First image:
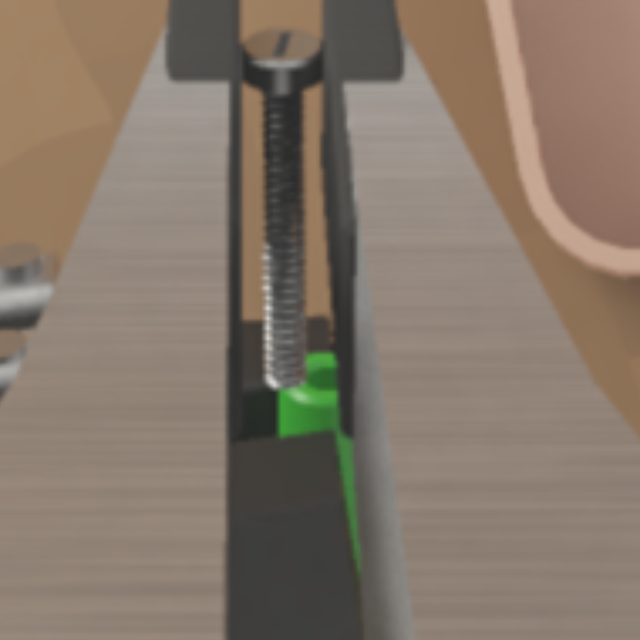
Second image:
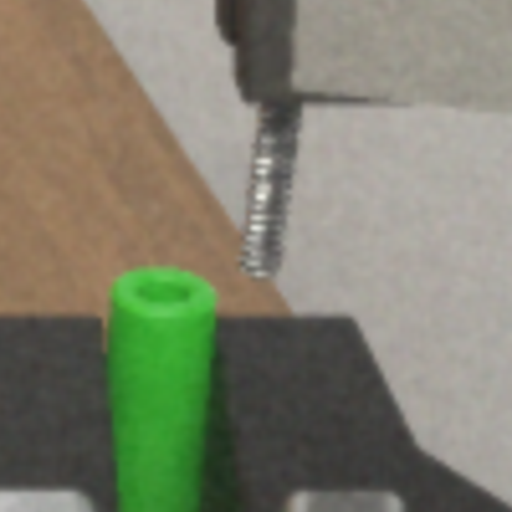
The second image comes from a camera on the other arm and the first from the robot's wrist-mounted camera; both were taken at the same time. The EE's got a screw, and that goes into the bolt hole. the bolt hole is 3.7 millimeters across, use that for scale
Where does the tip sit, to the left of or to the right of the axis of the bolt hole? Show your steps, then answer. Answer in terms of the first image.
Tip at (286,379), bolt hole at (329,375)
Gap along the axis ≈ 3.1 mm
Pushed straight in, it lands at (286,418)
Its miss has a component of 43.3 px left
Scale that way ≈ 14.05 px/mm
Offset = 43.3 / 14.05 = 3.1 mm
Answer: left
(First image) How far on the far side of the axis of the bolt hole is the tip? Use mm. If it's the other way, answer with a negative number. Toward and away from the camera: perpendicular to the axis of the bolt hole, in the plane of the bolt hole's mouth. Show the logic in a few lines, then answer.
The first image: tip at (286,379), bolt hole at (329,375)
The second image: tip at (259,270), bolt hole at (163,288)
Let g be the gap along the axis, d the offset away from the first image's camera, and s the offset to the right in the first image
s ≈ -3.1 mm
In the first image it looks -0.3 mm out along the axis: 0.86 g + 0.5 d = -0.3
In the second image it looks 6.1 mm across the axis (right is positive): -1.0 d - 0.09 s = 6.1
Solving: g = 3.0 mm, d = -5.8 mm
Answer: -5.8
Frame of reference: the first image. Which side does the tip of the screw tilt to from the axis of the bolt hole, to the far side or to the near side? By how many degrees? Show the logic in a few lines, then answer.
If it were straight, the screw would be seen about 60° from end-on
It's seen about 57° from end-on
Its rear end leans 60 - 57 = 3° to the near side, so its tip points to the far side
Answer: far side, 3°
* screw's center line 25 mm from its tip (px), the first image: (282,57)
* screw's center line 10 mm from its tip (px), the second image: (277,130)
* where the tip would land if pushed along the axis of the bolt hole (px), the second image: (255,312)
